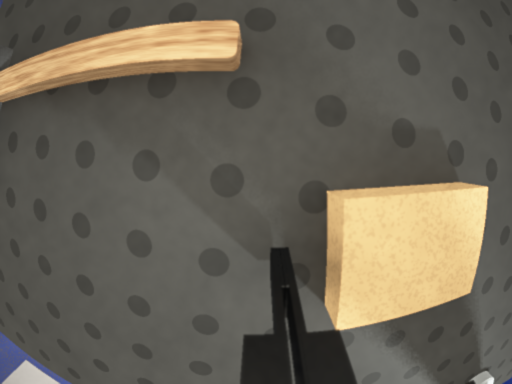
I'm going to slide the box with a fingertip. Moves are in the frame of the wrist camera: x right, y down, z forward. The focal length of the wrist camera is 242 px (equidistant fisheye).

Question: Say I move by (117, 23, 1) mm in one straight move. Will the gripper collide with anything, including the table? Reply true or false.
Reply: true

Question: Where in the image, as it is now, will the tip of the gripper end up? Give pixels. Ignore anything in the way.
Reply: (435, 278)

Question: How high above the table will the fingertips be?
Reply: 8 mm
